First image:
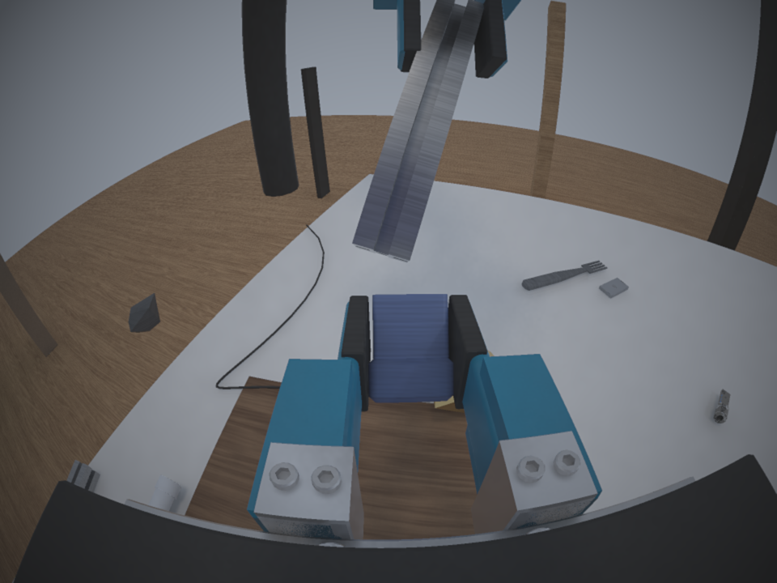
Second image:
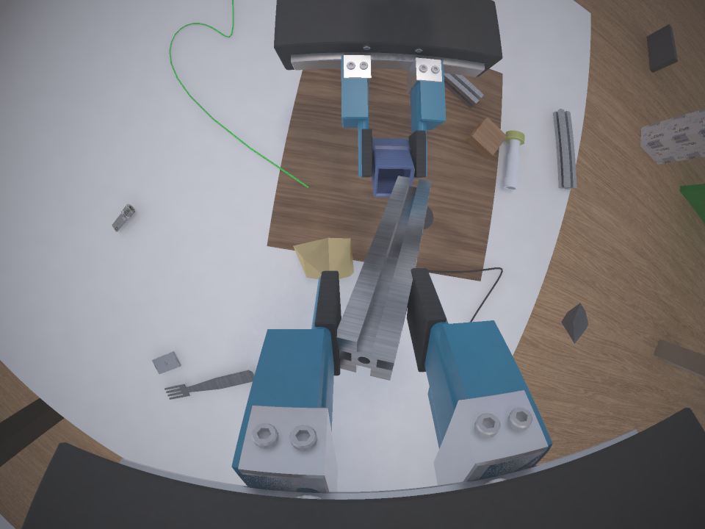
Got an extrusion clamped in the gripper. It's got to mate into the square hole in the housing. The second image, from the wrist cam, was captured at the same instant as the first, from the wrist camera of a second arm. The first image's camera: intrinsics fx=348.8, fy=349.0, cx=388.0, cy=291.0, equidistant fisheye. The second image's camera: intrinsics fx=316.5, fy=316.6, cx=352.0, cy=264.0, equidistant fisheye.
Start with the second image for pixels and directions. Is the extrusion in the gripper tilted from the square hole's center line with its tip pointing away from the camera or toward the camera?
Away
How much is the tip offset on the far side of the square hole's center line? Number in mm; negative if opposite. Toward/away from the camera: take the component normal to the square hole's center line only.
-1.8
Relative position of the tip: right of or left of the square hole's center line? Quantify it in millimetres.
Right, 10.5 mm
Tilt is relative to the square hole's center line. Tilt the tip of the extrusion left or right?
Left
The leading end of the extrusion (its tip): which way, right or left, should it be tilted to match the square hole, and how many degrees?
Left, 14°
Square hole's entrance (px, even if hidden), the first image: (408, 298)
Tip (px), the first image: (381, 253)
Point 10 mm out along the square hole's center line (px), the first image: (407, 271)
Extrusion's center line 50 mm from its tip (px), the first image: (420, 129)
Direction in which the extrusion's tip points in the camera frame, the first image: [-0.29, 0.96, 0.05]
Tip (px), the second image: (412, 193)
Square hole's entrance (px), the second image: (393, 182)
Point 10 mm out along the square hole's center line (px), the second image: (395, 192)
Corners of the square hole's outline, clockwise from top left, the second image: (378, 169), (411, 170), (407, 194), (377, 194)
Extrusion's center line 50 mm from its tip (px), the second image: (399, 241)
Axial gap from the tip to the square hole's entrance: 15.7 mm
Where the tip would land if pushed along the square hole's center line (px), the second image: (409, 177)
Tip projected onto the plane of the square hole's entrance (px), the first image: (381, 297)
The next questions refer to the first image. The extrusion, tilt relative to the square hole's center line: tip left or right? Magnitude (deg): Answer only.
Left, 18°
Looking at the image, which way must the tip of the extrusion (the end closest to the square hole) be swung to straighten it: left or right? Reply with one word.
right
